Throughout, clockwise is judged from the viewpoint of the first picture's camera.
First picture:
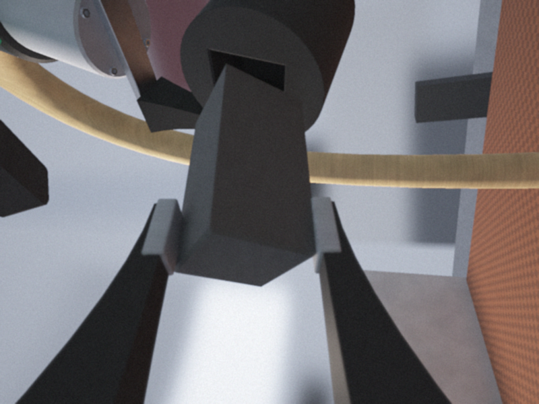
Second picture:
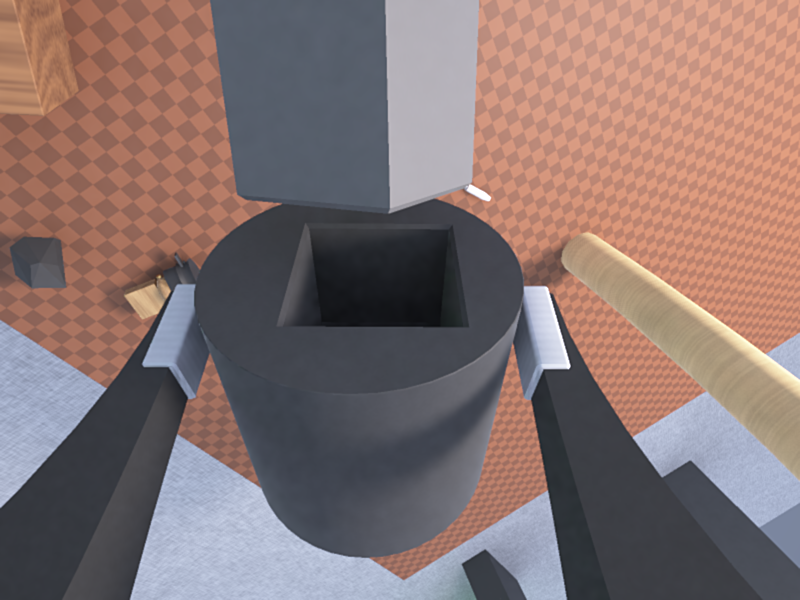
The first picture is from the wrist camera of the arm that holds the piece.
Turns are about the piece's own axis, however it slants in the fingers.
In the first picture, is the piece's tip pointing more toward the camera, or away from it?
away
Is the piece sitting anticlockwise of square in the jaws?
no
